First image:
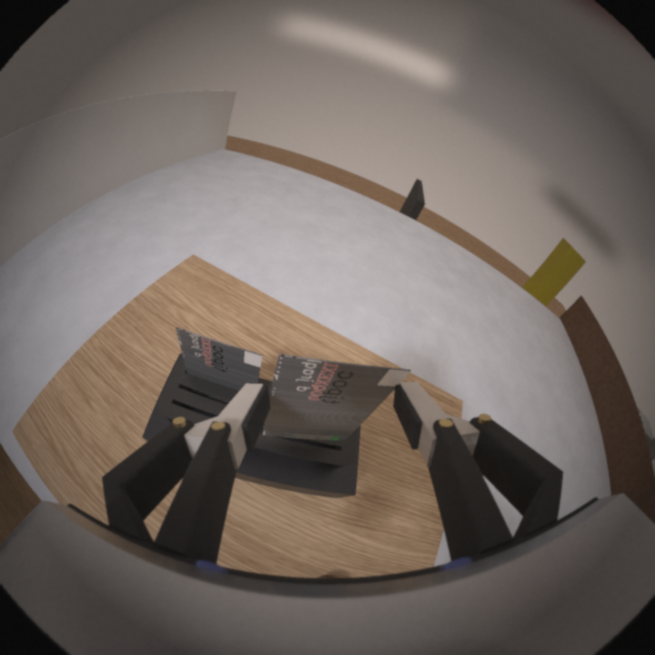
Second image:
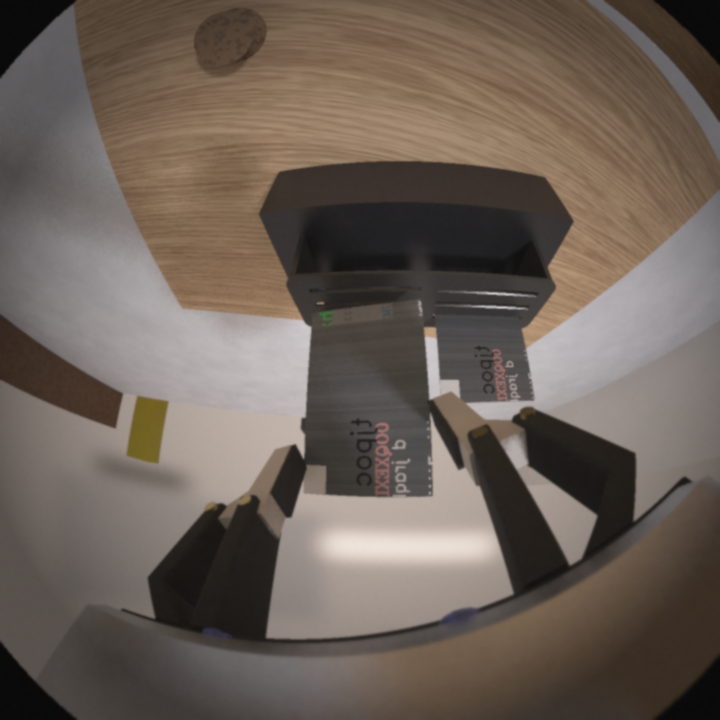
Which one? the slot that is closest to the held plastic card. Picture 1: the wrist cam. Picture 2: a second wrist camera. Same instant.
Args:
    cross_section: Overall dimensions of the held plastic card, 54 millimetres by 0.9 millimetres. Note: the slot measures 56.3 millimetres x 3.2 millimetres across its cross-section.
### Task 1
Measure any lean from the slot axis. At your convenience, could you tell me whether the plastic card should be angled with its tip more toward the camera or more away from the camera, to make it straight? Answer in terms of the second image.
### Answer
Away
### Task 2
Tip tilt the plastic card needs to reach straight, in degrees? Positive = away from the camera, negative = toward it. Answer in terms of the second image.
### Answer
+3°
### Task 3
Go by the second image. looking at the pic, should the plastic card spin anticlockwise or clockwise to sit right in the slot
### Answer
clockwise
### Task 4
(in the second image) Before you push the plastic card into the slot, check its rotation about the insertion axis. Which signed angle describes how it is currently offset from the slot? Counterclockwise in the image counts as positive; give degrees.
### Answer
+9°
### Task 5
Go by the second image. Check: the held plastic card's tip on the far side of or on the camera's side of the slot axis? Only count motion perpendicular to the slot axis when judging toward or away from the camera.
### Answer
Camera's side
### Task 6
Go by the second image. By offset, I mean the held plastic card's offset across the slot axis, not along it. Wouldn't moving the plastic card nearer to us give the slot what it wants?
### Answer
No
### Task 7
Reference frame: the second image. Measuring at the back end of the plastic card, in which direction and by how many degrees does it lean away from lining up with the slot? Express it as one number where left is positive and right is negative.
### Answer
-2°
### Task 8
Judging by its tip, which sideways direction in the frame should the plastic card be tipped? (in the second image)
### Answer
Right
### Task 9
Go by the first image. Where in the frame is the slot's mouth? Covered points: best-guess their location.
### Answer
[302, 440]
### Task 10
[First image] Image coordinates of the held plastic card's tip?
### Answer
[304, 438]
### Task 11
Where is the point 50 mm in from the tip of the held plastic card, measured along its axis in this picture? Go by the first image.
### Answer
[325, 405]
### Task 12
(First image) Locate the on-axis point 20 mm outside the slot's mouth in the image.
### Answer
[309, 432]
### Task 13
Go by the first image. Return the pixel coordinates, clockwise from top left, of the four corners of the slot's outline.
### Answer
[262, 428], [341, 446], [340, 450], [261, 432]
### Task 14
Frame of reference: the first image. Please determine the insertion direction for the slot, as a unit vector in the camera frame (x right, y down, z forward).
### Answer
[-0.31, 0.62, 0.72]
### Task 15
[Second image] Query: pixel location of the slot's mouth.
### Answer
[364, 289]
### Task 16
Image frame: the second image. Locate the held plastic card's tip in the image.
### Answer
[364, 306]
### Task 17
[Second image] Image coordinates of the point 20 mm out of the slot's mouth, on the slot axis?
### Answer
[362, 323]
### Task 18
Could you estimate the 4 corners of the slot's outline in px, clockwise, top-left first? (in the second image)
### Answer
[309, 289], [420, 287], [420, 291], [311, 293]
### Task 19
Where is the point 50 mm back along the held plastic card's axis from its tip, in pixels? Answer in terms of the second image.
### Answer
[364, 410]
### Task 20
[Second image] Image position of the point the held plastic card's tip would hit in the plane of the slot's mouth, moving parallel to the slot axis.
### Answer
[365, 287]
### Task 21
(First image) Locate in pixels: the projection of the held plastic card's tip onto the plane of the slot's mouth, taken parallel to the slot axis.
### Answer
[300, 442]
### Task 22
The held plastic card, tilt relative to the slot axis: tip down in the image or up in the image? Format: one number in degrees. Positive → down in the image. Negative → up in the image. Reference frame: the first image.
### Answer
3
